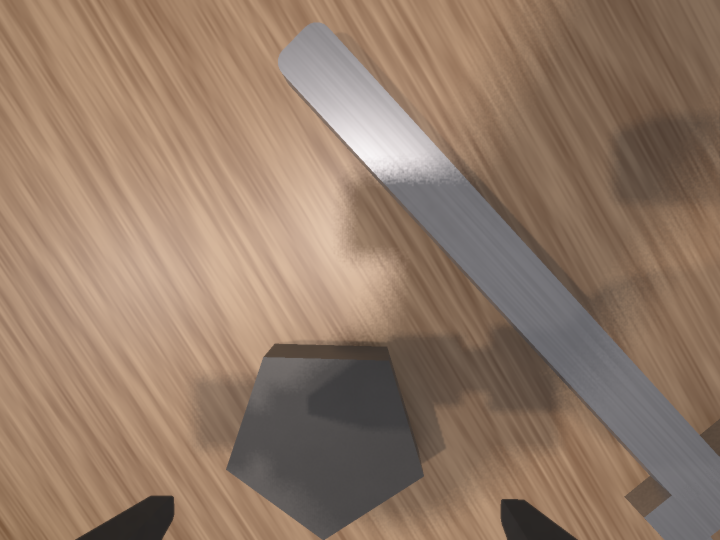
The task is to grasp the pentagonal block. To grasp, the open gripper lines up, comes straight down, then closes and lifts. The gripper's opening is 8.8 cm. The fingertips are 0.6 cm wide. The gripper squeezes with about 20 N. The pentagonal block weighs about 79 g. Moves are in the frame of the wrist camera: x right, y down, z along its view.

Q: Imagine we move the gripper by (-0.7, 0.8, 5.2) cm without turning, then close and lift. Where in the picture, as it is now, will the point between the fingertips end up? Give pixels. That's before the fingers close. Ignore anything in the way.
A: (324, 455)

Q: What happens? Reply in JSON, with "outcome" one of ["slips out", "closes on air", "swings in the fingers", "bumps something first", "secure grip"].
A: {"outcome": "closes on air"}
